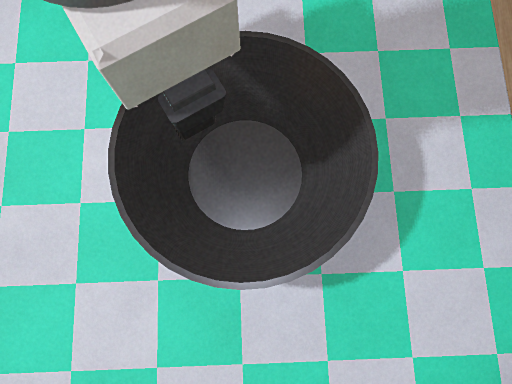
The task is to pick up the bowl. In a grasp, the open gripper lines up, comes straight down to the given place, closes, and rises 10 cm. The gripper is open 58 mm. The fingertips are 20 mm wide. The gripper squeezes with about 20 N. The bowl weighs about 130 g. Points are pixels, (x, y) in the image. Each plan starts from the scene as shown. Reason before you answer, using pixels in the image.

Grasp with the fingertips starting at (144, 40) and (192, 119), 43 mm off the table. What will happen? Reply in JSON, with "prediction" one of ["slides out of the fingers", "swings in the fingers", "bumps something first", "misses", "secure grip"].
Way in: clear.
The fingers overlap it by 7 mm from their tips.
Width at the pads: 12 mm
Once gripped, the pads press on it about 20° from head-on.
Weight: about 130 g
Center of mass: (244, 165), 69 mm horizontally from the middle of where it's gripped
That's more twist than the pads can resist.
Answer: {"prediction": "swings in the fingers"}

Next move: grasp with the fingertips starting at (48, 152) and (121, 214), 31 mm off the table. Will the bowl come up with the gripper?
Way in: a finger hits the bowl at (116, 203).
Answer: No
